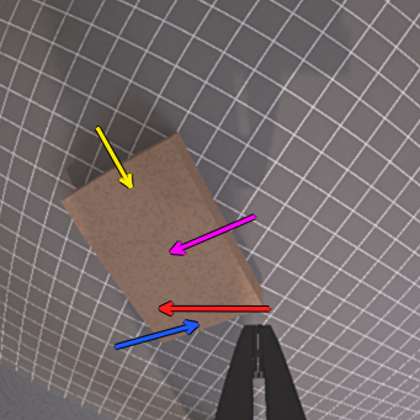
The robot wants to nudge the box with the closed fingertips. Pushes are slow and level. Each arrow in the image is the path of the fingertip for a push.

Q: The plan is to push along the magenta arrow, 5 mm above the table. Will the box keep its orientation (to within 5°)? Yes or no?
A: No
